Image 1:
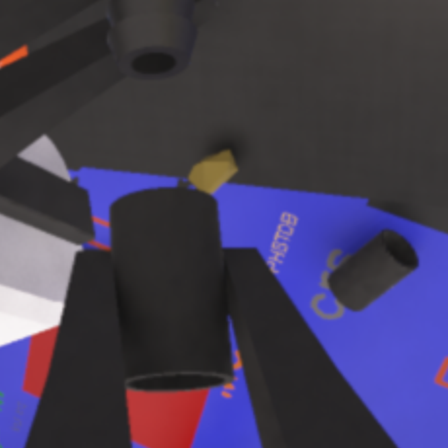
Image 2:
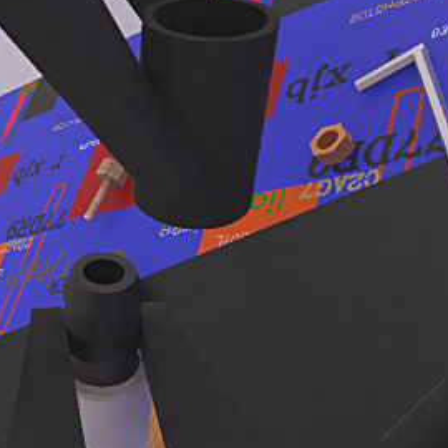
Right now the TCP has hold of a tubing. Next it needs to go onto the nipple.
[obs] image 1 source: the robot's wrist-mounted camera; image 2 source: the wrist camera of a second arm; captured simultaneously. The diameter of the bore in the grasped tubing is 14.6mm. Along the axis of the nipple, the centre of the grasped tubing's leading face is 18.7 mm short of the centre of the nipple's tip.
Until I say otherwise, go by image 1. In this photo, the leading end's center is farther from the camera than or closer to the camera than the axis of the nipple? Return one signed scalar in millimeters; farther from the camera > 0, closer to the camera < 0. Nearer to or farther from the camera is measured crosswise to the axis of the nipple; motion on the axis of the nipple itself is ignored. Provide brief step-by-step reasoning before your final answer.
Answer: Image 1: leading end at (163, 205), nipple at (153, 63)
Image 2: leading end at (191, 197), nipple at (103, 271)
Let g be the gap along the axis, d the offset away from image 1's camera, and s the offset to the right in image 1
s ≈ 0.1 mm
In image 1 it looks 22.8 mm out along the axis: 0.88 g + 0.47 d = 22.8
In image 2 it looks 12.6 mm across the axis (right is positive): 0.94 d + 0.35 s = 12.6
Solving: g = 18.8 mm, d = 13.4 mm
Answer: +13.4
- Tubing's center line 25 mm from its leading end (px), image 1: (174, 362)
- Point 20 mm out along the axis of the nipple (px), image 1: (161, 183)
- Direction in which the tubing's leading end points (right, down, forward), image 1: [-0.03, -0.92, 0.39]
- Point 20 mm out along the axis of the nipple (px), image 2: (107, 171)
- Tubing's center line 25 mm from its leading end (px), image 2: (207, 38)
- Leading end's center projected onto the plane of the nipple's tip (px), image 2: (180, 292)
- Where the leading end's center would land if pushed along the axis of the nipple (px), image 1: (156, 101)
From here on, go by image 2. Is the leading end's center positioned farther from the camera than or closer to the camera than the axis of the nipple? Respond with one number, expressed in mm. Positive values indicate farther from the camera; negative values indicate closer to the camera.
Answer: -3.9
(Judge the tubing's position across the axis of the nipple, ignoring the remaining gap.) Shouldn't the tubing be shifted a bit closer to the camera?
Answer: No
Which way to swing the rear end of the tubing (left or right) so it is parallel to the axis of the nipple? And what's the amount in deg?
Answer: 0 deg
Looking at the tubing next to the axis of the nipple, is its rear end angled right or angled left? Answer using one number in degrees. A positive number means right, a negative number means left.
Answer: 0
